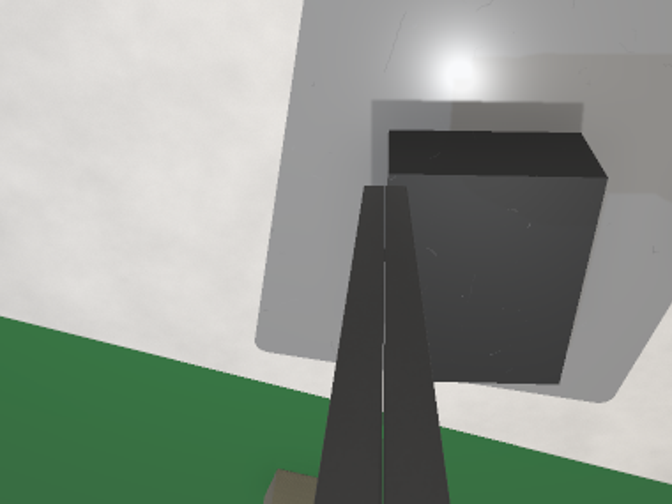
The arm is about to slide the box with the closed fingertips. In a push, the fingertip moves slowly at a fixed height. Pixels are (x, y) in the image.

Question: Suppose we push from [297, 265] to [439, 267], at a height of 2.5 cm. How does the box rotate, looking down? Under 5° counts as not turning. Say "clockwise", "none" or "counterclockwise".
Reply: none

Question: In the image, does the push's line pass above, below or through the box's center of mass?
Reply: Through it

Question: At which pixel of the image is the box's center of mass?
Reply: [477, 263]

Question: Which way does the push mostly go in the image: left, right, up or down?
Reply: right
